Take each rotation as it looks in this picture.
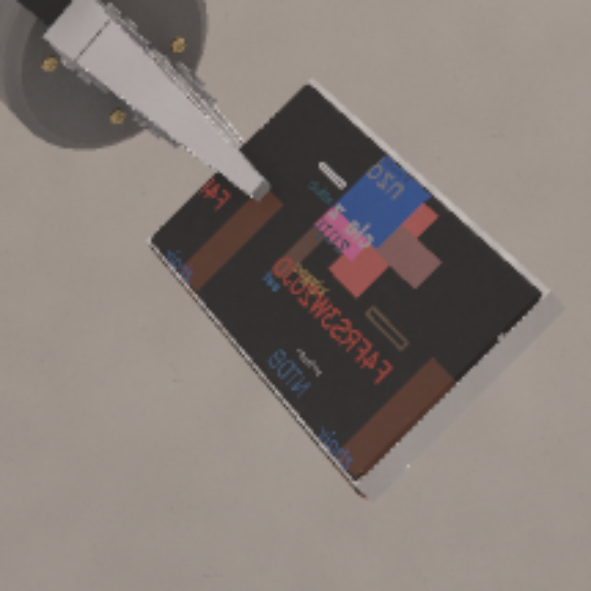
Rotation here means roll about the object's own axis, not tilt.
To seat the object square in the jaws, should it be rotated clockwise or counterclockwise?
Counterclockwise
